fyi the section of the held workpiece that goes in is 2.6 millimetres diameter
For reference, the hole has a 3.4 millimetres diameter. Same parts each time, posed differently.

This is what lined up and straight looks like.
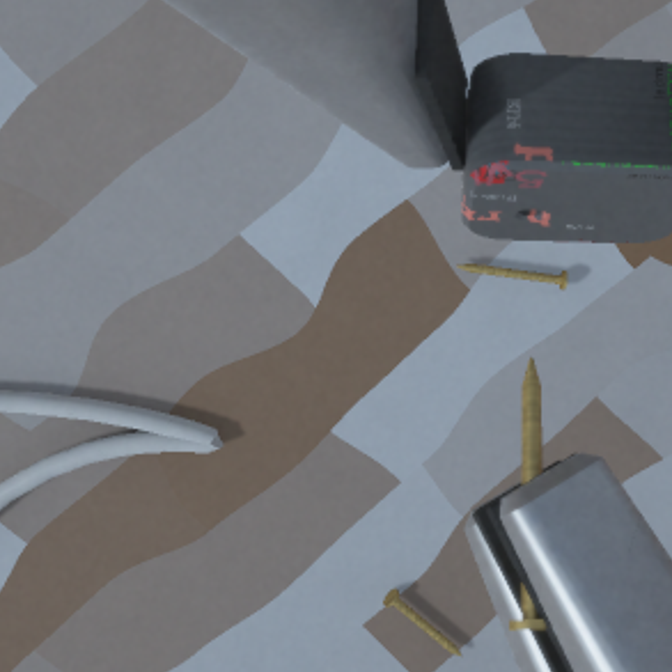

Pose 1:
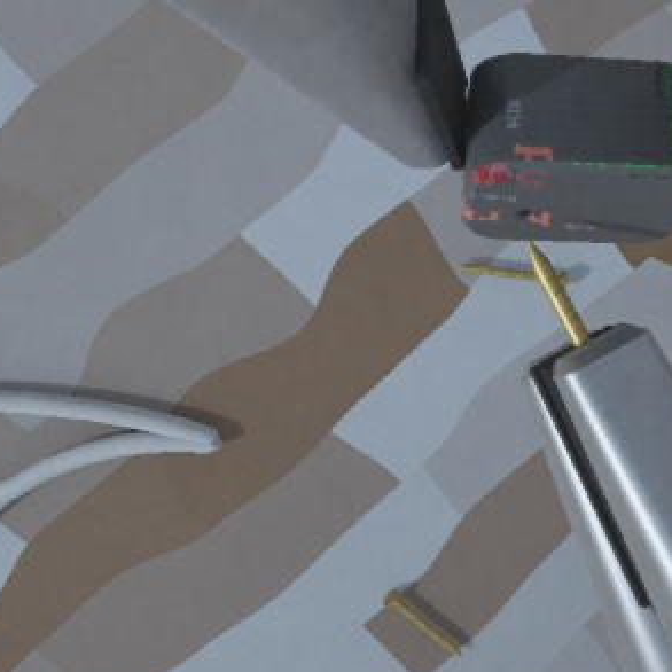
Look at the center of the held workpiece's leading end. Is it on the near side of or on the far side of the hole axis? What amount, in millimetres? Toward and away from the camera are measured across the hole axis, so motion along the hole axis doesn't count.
near side, 1 mm

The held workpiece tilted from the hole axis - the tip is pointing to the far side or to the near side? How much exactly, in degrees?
near side, 22°

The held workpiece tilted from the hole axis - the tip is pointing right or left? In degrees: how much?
left, 28°

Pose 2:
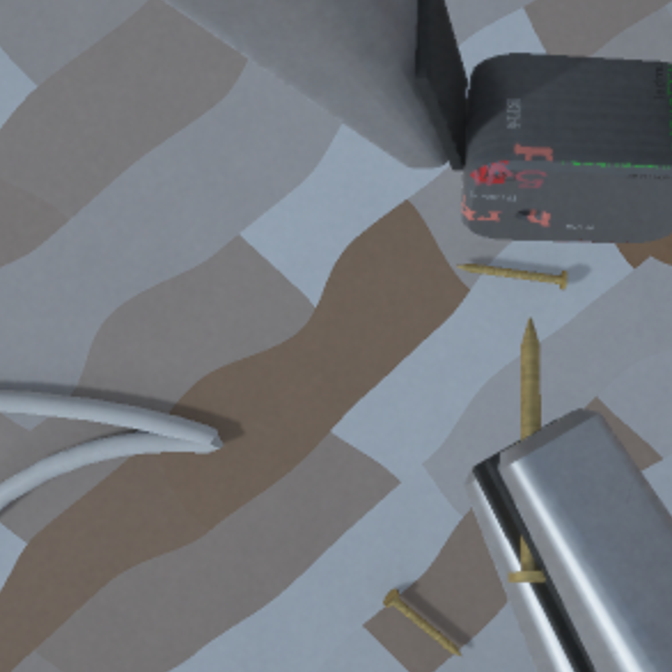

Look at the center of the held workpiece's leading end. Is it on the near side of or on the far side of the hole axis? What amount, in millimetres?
0 mm

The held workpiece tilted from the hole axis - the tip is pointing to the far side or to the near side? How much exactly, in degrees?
0°

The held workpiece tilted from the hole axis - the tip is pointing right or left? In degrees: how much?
0°

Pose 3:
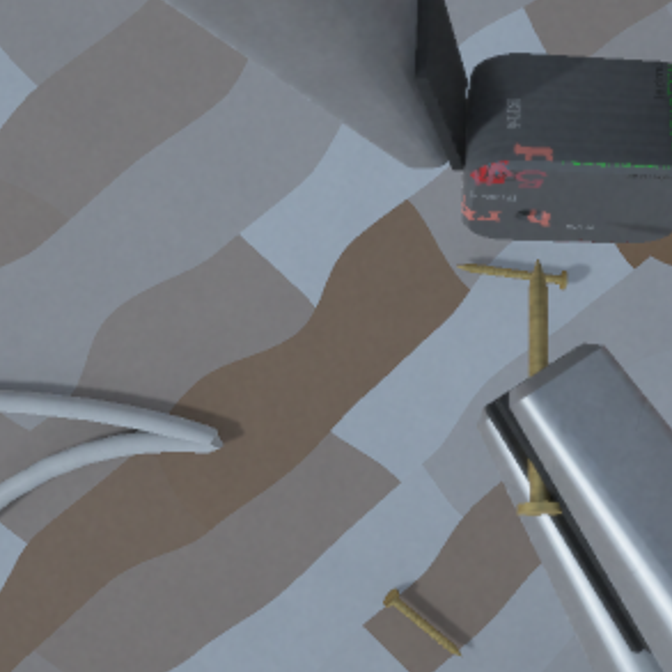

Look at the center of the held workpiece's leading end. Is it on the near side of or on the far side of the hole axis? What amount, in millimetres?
near side, 1 mm

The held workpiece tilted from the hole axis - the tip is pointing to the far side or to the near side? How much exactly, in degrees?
0°

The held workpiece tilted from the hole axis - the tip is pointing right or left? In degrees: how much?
0°

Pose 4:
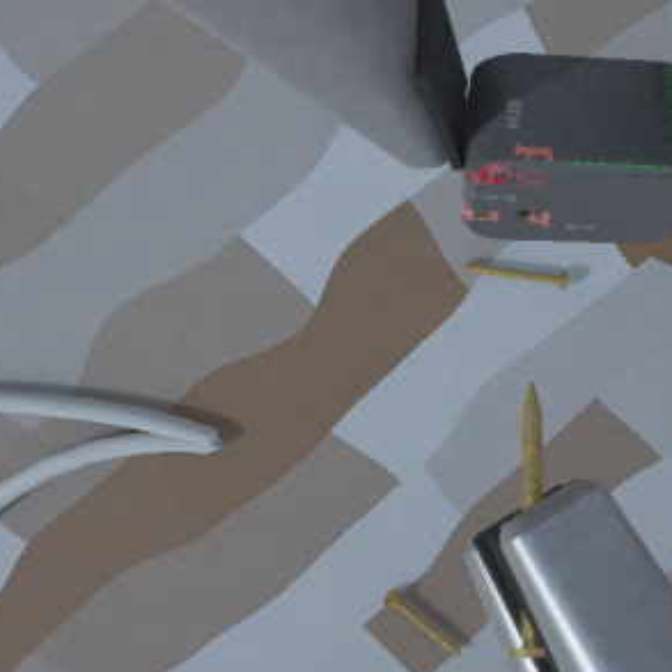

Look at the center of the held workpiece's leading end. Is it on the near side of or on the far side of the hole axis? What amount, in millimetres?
0 mm

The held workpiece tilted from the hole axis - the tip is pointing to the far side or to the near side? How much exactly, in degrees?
0°

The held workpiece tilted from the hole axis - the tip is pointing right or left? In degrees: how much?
0°

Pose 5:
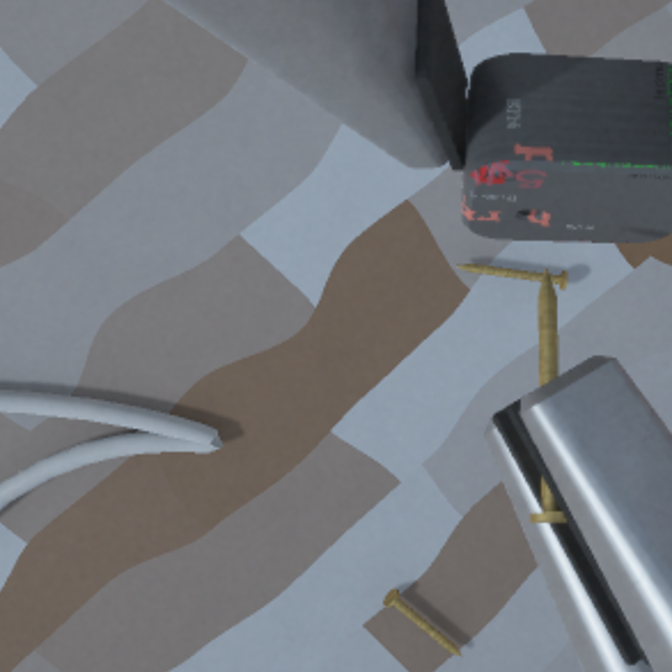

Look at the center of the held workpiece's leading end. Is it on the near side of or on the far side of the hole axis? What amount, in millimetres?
far side, 1 mm

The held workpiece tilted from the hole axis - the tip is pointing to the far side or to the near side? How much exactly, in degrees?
near side, 3°

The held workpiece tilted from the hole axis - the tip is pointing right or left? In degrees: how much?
left, 1°

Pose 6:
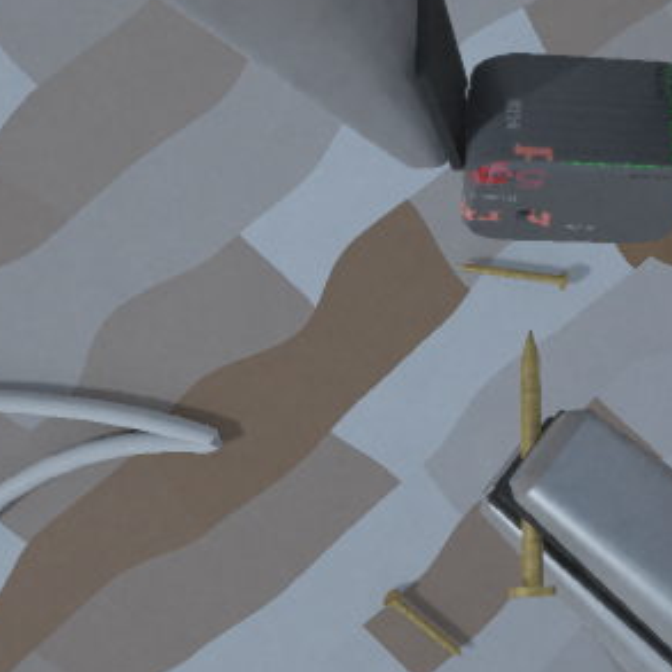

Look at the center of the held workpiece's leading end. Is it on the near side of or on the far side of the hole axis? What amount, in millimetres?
0 mm

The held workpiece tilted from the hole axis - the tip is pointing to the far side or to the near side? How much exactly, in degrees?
0°

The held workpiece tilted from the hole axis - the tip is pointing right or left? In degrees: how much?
0°
